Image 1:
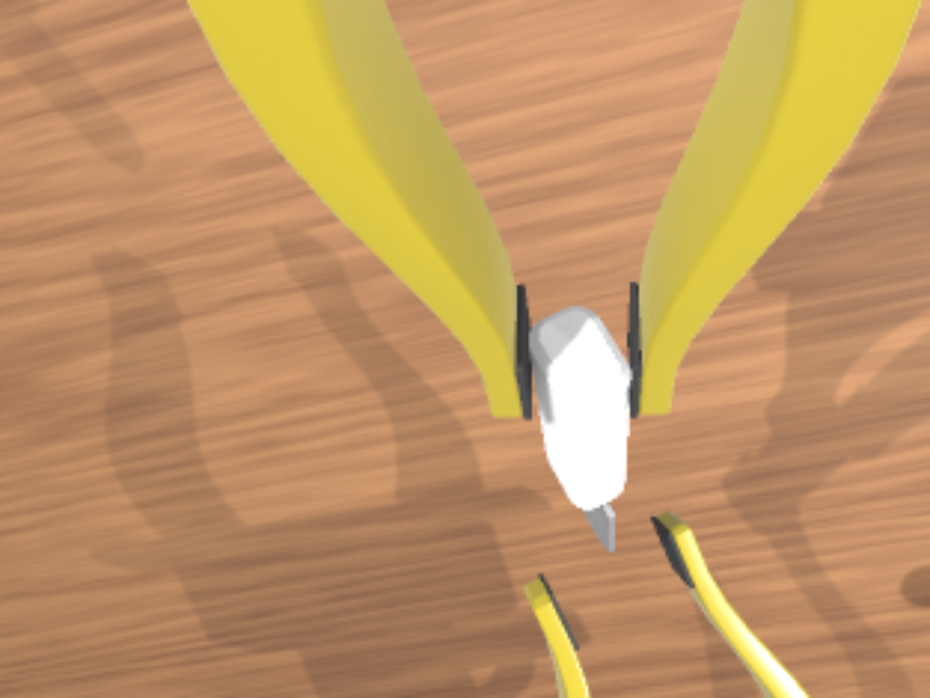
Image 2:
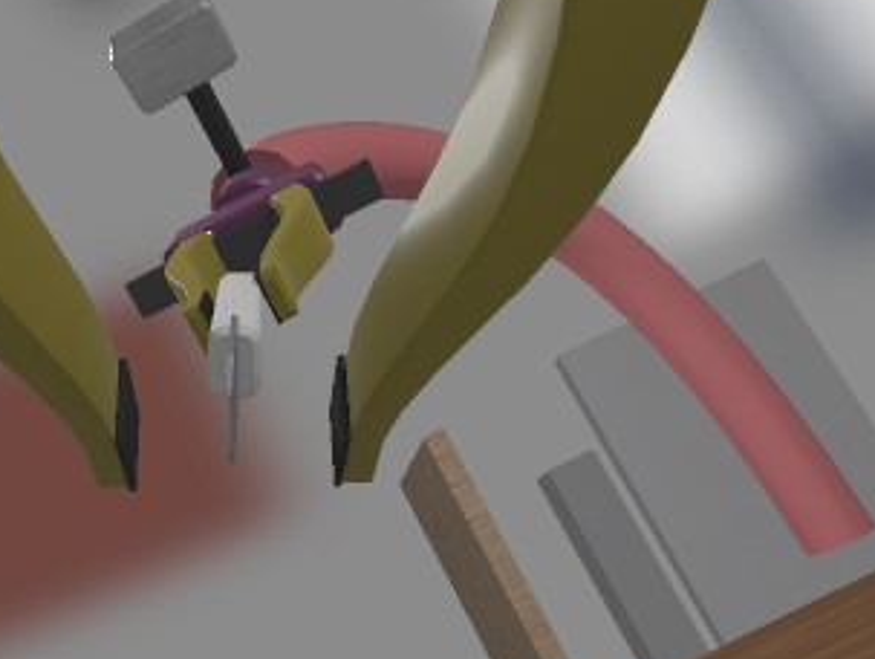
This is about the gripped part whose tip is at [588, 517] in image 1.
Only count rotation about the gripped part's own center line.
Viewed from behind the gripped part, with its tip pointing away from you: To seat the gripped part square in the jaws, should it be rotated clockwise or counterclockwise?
clockwise

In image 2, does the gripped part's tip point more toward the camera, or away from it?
toward

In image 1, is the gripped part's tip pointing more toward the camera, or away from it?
away

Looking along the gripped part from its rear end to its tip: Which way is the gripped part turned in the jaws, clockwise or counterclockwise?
counterclockwise
